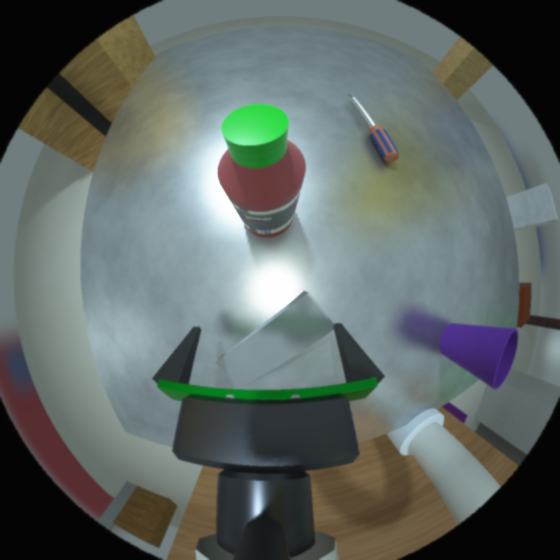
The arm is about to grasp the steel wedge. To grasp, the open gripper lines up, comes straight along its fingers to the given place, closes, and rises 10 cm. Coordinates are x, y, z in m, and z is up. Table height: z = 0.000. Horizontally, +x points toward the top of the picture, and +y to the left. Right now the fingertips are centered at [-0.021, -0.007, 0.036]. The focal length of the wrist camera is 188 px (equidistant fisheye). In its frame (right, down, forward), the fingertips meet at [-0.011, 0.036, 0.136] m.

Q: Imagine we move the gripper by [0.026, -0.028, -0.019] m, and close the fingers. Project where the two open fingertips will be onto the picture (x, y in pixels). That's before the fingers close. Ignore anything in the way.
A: [238, 294] and [357, 289]

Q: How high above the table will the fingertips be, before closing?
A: 0.017 m

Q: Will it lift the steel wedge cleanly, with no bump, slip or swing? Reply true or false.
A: false

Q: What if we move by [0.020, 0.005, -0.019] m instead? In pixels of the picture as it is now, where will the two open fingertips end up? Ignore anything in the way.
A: [202, 300] and [322, 296]
